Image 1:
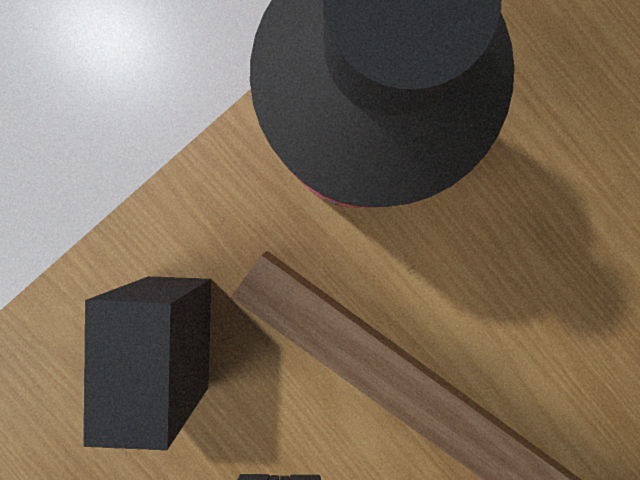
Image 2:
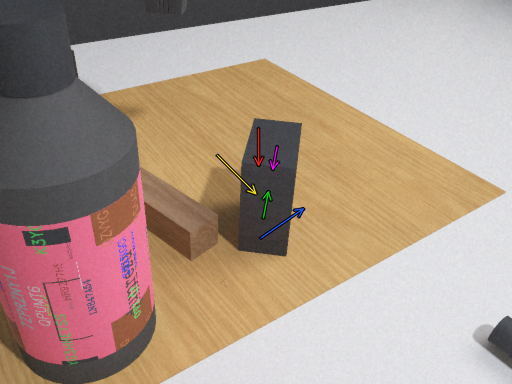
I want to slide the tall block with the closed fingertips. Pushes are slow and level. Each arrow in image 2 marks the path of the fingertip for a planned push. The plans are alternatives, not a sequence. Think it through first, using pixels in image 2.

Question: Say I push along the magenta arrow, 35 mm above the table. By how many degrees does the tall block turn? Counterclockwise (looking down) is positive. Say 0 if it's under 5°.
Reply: Center of mass: (270, 186)
Path: (277, 146) to (272, 169)
The line of the push goes through the center of mass.
That leaves almost no lever to turn it.
Answer: 0

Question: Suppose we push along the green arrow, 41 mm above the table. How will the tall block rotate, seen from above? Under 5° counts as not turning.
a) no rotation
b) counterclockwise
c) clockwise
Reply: Center of mass: (270, 186)
Path: (263, 218) to (268, 191)
The line of the push goes through the center of mass.
That leaves almost no lever to turn it.
Answer: a
